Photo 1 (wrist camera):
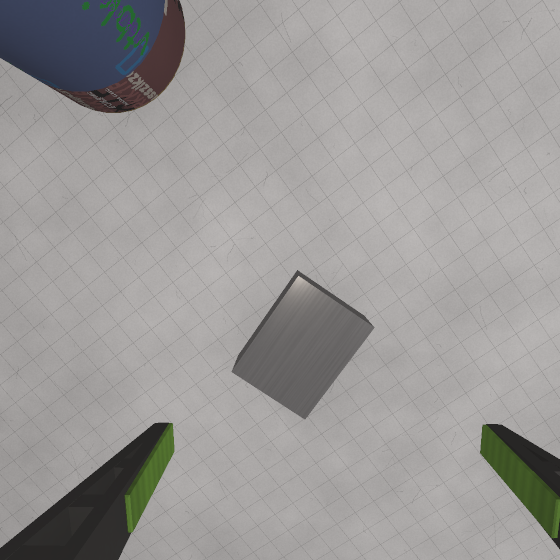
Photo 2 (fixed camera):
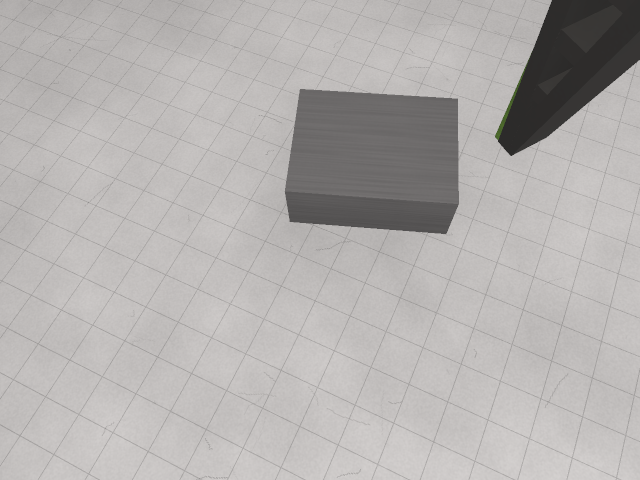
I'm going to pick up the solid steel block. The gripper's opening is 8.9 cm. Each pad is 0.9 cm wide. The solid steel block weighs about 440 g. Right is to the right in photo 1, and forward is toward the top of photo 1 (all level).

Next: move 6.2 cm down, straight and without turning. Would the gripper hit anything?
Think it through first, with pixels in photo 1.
Path of the gripper's tip: [325, 437] to [311, 357]
Height above the table: 8.8 cm to 2.6 cm
Nothing is in the way.
Answer: No

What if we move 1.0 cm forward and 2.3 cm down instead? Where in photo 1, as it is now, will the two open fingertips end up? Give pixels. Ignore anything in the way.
[194, 370] and [446, 370]

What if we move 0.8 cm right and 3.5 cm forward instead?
[195, 323] and [520, 322]

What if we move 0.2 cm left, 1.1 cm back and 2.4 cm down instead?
[191, 426] and [435, 427]

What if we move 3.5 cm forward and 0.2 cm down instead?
[171, 320] and [486, 318]
